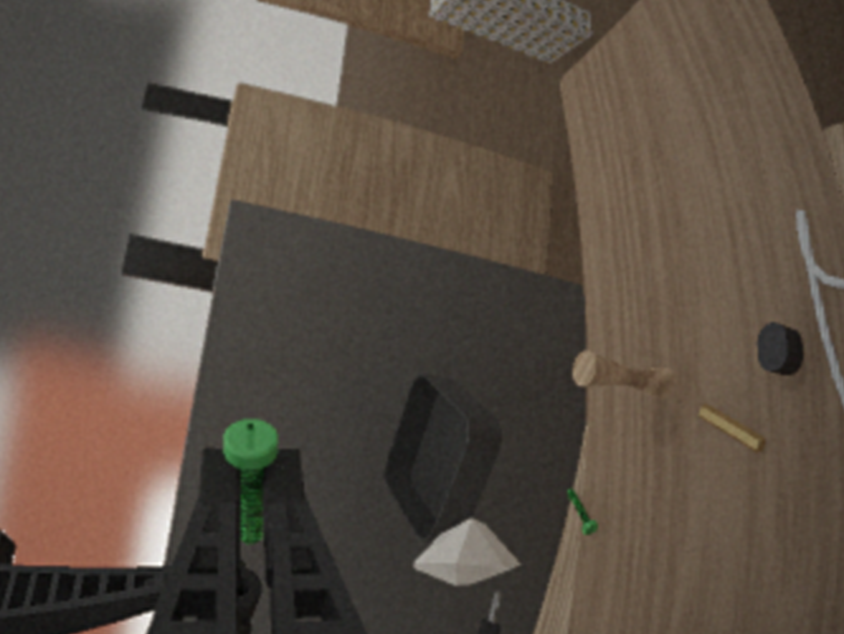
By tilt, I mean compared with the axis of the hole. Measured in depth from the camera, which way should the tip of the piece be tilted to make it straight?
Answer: Toward the camera
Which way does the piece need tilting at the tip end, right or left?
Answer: Left
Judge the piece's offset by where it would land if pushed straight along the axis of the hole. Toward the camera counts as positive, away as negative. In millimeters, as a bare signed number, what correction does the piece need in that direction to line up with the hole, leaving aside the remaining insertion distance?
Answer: 2.6
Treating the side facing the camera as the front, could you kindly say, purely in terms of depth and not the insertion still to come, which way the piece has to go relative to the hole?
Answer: Toward the front
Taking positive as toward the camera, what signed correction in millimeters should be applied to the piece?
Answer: +2.6 mm
